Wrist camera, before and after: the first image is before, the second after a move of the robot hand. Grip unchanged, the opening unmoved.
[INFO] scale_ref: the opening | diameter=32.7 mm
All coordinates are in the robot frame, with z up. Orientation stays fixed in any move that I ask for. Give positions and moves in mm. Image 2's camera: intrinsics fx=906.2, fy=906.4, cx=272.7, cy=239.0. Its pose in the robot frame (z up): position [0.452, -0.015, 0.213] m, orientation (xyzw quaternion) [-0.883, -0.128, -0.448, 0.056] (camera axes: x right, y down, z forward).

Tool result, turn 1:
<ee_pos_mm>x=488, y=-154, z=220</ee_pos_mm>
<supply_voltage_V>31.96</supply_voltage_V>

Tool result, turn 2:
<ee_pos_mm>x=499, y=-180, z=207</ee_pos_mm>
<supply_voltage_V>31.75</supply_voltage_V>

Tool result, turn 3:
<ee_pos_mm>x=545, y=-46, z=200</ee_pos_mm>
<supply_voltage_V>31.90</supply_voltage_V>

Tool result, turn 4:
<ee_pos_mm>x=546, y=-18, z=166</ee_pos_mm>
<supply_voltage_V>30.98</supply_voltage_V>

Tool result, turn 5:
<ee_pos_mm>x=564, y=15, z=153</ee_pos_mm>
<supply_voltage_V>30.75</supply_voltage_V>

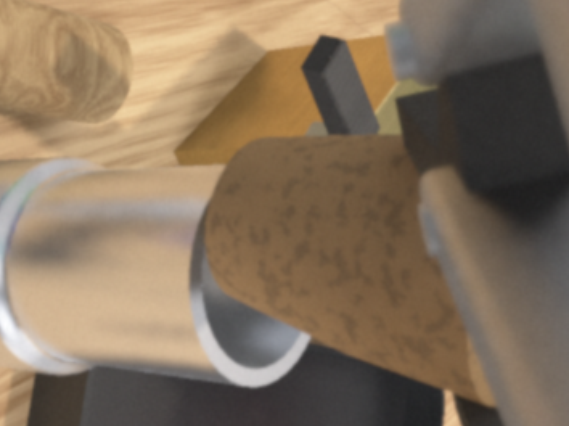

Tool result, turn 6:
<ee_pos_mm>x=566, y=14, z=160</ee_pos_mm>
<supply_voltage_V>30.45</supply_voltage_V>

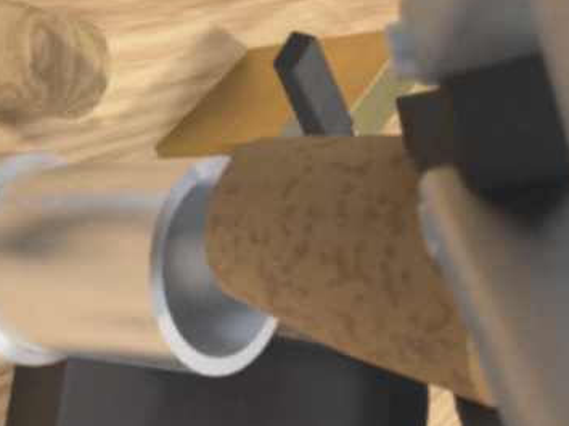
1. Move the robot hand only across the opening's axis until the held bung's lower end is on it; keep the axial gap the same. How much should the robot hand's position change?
x=12, y=-5, z=0

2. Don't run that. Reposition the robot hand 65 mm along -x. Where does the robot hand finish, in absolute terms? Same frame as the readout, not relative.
x=501, y=14, z=160

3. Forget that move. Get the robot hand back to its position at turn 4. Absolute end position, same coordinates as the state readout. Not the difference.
x=546, y=-18, z=166
